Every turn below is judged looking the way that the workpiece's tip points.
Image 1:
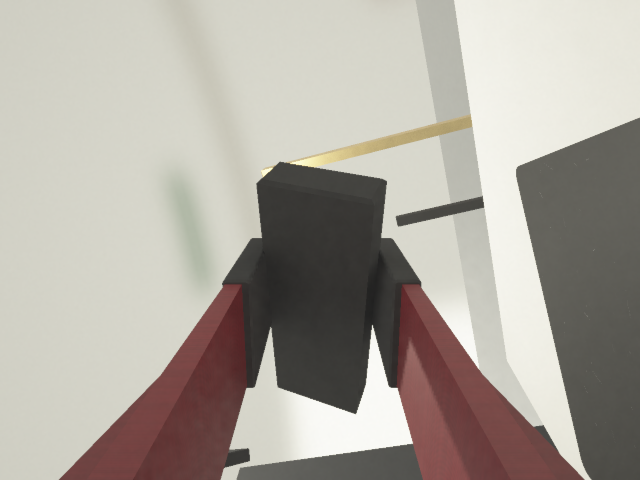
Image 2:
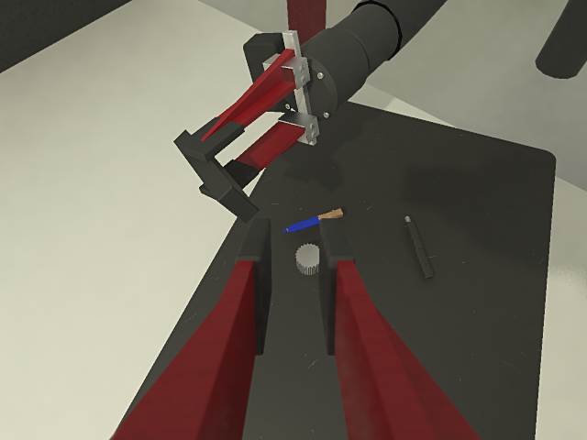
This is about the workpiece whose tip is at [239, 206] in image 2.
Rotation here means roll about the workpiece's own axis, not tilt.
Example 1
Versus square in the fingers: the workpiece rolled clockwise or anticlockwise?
Clockwise

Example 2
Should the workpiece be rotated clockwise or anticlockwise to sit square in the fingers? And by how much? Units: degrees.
Anticlockwise, 20.7°
